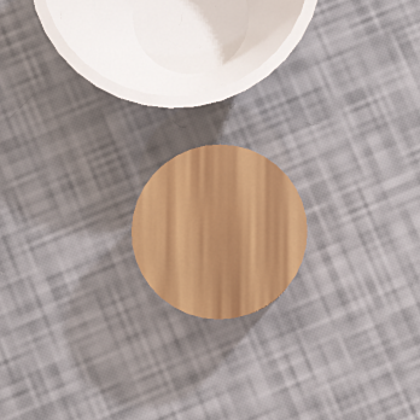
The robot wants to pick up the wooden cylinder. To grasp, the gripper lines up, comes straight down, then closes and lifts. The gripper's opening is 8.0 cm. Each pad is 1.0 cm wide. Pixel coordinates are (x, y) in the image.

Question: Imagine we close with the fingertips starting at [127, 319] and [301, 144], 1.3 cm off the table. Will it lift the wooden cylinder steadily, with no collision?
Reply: Yes
